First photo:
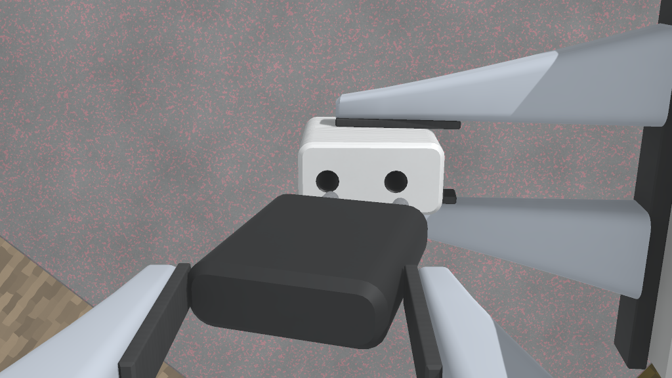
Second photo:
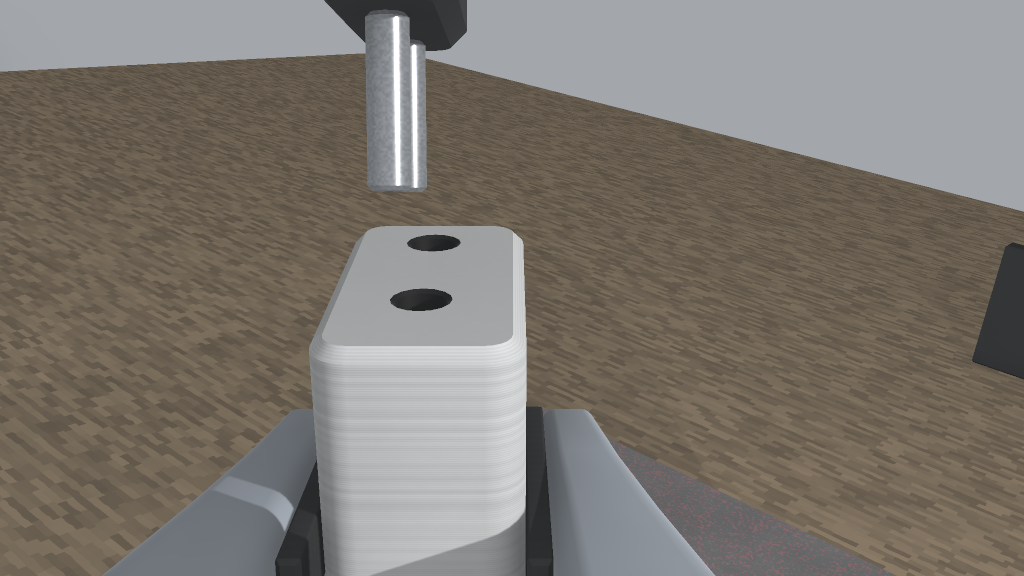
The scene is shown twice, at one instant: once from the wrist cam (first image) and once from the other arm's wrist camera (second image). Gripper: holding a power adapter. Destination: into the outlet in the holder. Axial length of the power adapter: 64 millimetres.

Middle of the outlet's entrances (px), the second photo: [428, 269]
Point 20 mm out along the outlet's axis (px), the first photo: [363, 204]
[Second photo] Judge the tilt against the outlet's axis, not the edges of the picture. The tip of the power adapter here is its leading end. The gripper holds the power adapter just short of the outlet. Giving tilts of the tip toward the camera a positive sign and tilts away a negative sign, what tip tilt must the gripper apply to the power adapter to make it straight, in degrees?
-16°
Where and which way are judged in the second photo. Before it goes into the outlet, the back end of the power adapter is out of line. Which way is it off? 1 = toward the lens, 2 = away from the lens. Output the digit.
2
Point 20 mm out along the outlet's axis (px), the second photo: [422, 92]
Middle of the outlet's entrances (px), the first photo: [361, 181]
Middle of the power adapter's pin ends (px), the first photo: [366, 201]
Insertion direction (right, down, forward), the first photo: [0.01, -0.30, 0.95]
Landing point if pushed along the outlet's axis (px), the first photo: [365, 191]
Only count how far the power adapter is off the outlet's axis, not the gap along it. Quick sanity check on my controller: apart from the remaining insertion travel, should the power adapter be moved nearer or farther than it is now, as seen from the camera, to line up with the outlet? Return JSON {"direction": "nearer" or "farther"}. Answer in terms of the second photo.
{"direction": "farther"}
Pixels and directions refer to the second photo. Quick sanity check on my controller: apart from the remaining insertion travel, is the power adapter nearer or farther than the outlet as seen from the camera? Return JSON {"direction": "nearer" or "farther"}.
{"direction": "nearer"}
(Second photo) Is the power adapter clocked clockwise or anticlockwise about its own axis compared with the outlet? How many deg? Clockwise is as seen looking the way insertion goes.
0°
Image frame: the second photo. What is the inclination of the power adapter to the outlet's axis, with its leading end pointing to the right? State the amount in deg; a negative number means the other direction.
-1
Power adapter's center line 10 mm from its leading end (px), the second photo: [398, 98]
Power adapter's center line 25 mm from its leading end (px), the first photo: [339, 234]
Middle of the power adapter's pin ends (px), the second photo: [399, 191]
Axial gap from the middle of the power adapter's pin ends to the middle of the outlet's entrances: 9.4 mm
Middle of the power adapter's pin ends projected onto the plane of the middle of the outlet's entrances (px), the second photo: [402, 272]
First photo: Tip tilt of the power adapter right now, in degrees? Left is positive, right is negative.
-16°
